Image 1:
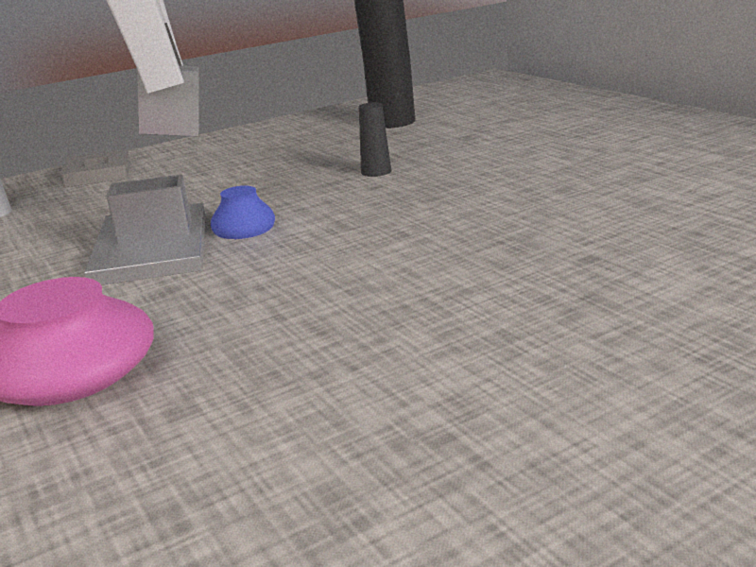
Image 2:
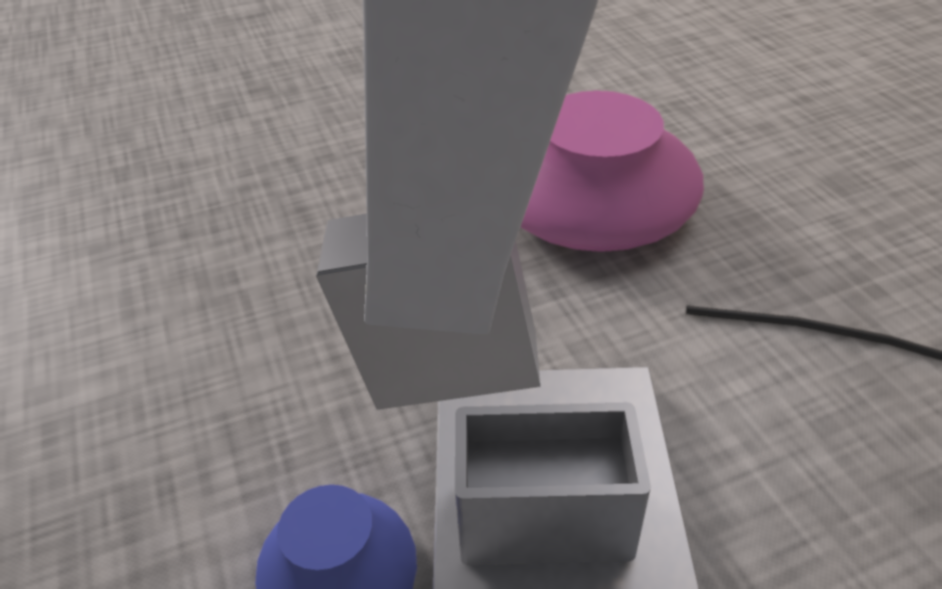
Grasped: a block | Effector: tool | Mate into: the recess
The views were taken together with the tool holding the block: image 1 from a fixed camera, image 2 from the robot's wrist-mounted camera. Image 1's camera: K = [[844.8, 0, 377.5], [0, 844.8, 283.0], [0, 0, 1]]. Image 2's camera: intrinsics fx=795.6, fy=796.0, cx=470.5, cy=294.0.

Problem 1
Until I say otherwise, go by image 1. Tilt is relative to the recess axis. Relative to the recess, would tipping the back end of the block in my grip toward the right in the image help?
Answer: No
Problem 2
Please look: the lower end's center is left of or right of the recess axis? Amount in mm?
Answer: 21 mm right
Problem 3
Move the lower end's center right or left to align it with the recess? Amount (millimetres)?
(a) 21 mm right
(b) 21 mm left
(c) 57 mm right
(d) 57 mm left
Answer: b
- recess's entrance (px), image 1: (145, 185)
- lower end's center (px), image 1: (169, 132)
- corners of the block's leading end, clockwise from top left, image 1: (142, 128), (197, 130), (197, 136), (140, 134)
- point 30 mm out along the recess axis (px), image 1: (135, 138)
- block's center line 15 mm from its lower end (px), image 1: (169, 108)
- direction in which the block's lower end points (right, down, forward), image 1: [-0.09, 0.91, 0.41]
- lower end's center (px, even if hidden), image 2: (458, 371)
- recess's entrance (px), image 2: (548, 447)
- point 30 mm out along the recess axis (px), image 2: (553, 365)
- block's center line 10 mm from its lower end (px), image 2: (448, 340)
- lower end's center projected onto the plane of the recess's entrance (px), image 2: (463, 455)
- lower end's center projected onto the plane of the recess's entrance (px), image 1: (178, 180)
